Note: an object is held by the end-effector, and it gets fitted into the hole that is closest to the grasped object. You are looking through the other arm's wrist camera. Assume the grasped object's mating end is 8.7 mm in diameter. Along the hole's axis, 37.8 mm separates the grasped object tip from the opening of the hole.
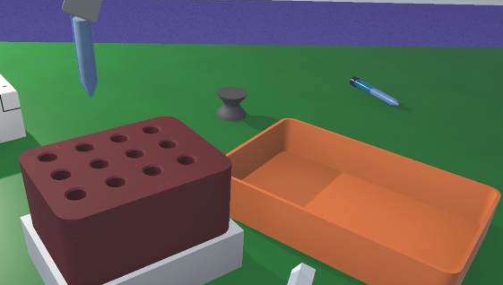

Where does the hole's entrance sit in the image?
[99, 163]
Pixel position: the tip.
[91, 96]
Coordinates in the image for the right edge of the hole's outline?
[108, 162]
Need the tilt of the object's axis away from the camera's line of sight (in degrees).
63.8 degrees
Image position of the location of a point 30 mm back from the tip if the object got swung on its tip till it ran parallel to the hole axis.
[84, 36]
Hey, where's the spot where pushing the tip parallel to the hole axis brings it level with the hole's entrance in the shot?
[98, 162]
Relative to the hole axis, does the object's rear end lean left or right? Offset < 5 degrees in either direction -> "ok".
ok
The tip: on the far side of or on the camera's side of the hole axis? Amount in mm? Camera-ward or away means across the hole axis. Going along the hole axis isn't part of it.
far side, 1.3 mm
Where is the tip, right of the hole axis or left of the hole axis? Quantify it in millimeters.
left, 0.5 mm
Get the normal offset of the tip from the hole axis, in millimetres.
1.4 mm
